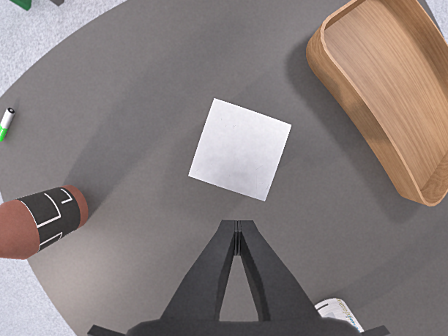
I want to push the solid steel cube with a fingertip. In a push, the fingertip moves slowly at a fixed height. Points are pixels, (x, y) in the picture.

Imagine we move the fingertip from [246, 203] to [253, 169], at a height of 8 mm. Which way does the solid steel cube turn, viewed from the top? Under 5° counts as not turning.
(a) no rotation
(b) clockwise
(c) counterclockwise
c
